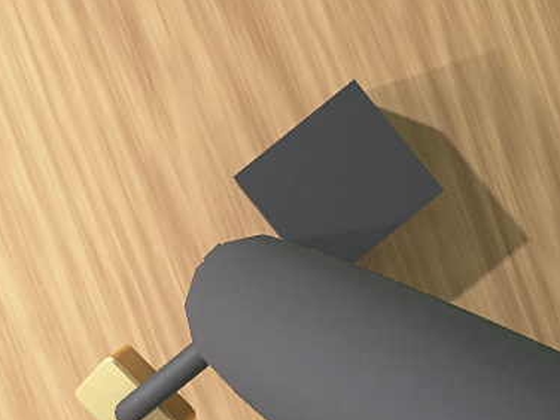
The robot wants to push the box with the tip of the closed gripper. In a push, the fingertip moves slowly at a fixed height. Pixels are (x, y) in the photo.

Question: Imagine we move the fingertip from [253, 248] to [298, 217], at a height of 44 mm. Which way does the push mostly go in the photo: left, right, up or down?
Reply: right

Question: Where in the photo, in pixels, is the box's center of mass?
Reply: [337, 188]

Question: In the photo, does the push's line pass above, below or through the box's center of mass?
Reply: Through it

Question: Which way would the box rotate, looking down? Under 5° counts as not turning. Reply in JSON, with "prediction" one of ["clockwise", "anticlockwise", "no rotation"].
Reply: {"prediction": "no rotation"}
